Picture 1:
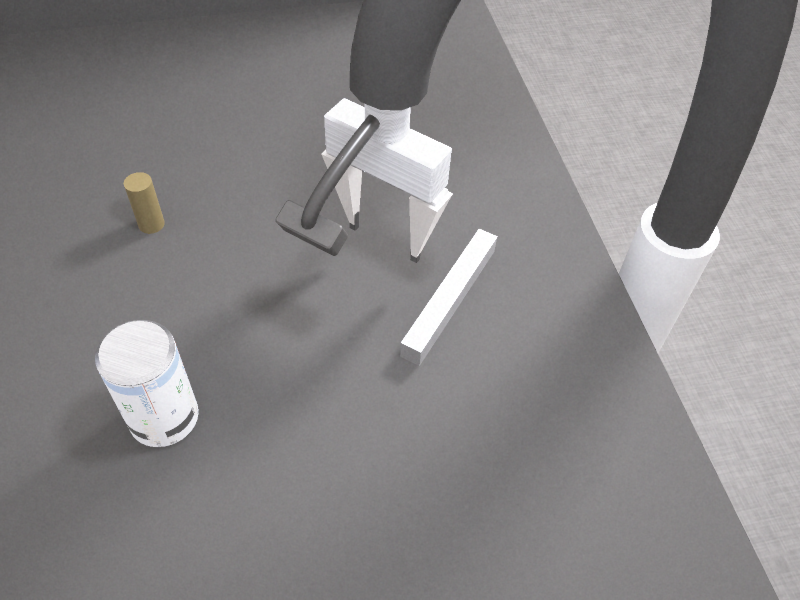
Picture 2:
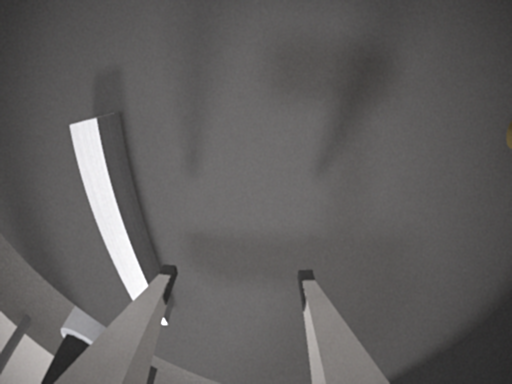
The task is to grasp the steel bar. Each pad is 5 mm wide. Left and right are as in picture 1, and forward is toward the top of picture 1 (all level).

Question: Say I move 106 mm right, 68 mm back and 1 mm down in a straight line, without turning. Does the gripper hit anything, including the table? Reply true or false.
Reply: false
